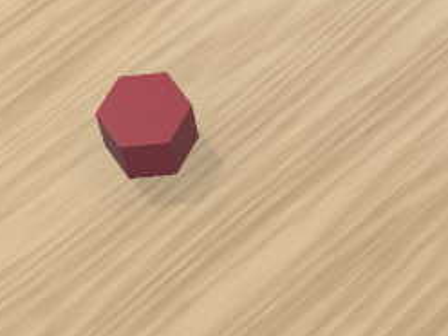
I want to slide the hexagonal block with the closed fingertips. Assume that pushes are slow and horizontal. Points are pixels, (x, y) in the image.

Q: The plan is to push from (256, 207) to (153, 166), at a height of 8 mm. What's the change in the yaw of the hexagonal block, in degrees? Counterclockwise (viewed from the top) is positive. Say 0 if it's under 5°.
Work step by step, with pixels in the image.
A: In the image, it goes mostly left.
The center of mass is at (147, 125). Projected to the push's height, it's at (149, 131).
The push's line passes below the center of mass.
Pushing left, below the center of mass, turns it clockwise.
Answer: -31
